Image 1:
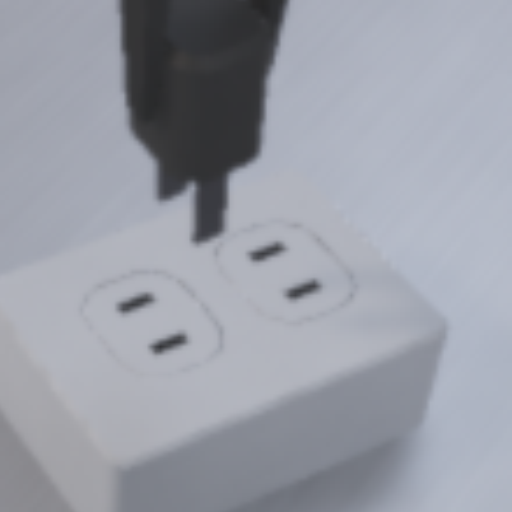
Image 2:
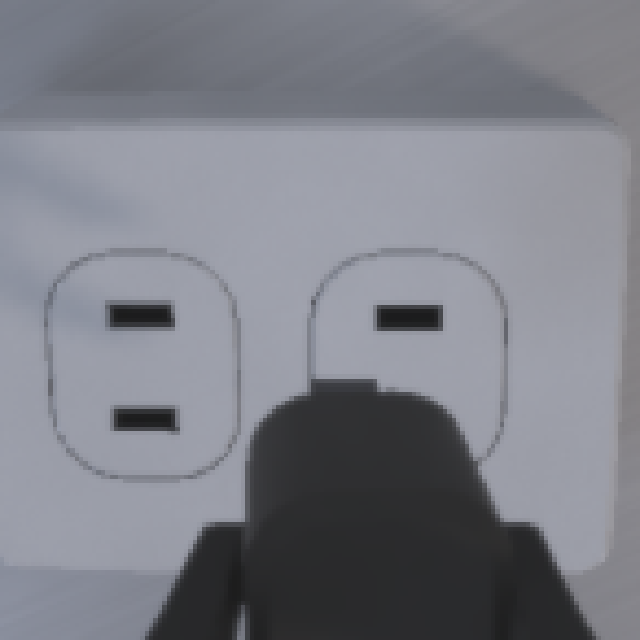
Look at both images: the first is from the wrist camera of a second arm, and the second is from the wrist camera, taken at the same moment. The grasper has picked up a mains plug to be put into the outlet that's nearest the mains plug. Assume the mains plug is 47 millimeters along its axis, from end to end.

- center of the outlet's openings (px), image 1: x=152, y=323
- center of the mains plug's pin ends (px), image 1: x=190, y=217
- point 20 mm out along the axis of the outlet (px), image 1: x=158, y=245
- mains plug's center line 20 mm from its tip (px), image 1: x=194, y=136
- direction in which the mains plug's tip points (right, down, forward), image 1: [0.04, 0.55, 0.84]
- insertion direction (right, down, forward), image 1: [0.00, 0.61, 0.79]
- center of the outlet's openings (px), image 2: x=408, y=369
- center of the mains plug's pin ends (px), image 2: x=344, y=445
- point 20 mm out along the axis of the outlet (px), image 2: x=413, y=428
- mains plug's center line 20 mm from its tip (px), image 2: x=357, y=515
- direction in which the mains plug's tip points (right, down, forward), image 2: [-0.07, -0.17, 0.98]
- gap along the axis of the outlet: 23.4 mm
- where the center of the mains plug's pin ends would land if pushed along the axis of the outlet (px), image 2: x=347, y=374
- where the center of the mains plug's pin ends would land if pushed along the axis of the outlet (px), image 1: x=181, y=309

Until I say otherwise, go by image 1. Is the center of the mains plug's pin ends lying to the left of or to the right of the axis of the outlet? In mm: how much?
5.4 mm right

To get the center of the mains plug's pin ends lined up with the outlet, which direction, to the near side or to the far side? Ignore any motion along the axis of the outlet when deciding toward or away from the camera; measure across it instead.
near side

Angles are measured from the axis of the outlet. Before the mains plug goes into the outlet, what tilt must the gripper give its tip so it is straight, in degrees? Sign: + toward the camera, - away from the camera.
+5°

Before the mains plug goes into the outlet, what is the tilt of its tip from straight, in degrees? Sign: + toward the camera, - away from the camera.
-5°

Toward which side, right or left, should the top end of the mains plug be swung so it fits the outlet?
right

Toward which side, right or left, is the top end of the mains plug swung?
left

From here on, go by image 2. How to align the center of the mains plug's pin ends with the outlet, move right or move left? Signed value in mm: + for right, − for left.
7.0

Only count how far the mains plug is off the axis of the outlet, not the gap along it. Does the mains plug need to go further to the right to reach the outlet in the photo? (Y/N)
Y

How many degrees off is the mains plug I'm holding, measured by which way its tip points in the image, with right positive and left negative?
-4°

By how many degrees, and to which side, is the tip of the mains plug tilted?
4° to the left
